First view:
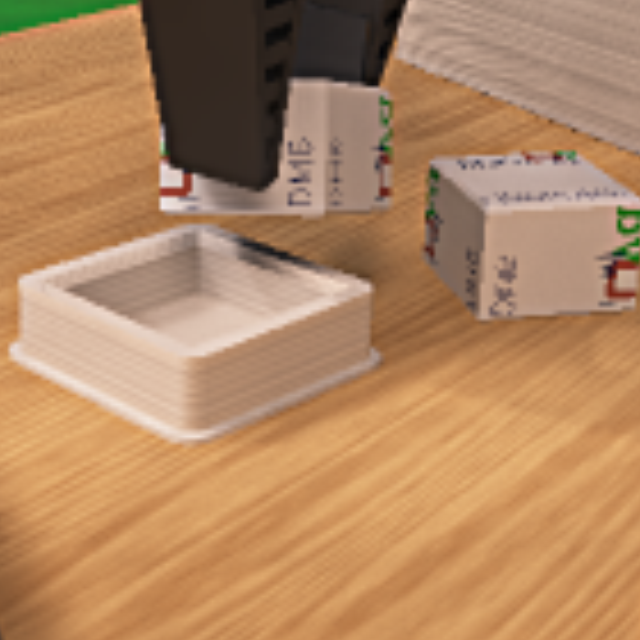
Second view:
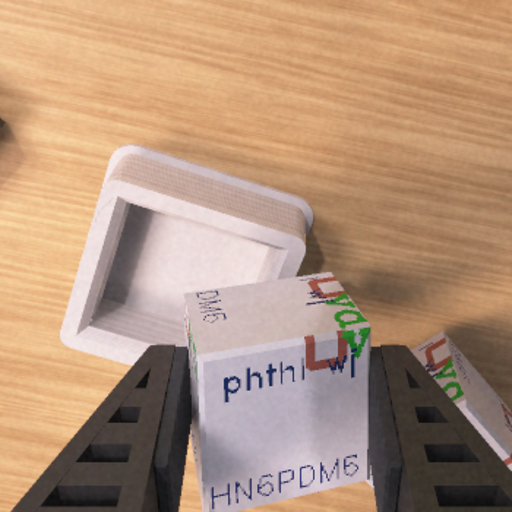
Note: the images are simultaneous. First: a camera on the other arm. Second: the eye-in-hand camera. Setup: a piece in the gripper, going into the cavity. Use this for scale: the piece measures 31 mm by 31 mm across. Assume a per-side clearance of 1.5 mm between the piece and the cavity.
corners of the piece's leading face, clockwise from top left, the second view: x=187, y=294, x=325, y=274, x=326, y=399, x=193, y=425
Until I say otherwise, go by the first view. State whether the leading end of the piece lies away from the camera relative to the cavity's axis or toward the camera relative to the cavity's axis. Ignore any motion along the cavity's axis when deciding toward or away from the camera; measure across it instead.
away
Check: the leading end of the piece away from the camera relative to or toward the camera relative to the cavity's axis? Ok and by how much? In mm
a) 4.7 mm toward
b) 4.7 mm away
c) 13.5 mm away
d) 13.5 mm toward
c
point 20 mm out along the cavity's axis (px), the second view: x=160, y=362
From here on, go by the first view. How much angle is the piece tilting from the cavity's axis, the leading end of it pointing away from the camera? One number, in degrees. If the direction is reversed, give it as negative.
-18
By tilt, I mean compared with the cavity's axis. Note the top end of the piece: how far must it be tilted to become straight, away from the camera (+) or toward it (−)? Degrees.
-18°
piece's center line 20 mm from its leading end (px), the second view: x=285, y=413
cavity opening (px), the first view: x=195, y=283
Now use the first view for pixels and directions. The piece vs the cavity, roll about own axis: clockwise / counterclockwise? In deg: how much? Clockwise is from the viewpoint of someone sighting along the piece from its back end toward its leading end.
counterclockwise, 19 degrees
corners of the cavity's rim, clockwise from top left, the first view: x=56, y=280, x=198, y=234, x=335, y=286, x=192, y=340
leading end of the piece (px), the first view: x=278, y=213
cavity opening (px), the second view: x=179, y=294
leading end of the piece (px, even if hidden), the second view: x=260, y=349
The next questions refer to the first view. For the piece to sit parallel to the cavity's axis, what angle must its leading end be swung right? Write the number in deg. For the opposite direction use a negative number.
-1
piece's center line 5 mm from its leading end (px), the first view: x=278, y=185
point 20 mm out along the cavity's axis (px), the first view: x=197, y=173
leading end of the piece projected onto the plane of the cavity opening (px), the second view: x=262, y=322
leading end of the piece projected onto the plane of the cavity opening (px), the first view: x=276, y=256
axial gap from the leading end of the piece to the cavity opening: 8.3 mm
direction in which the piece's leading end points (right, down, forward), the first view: [0.00, 1.00, 0.00]
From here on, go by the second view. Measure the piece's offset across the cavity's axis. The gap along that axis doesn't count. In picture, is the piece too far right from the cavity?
Yes
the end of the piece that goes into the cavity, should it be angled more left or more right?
right
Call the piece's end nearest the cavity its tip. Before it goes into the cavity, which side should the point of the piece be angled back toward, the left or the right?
It should be angled back toward the right.
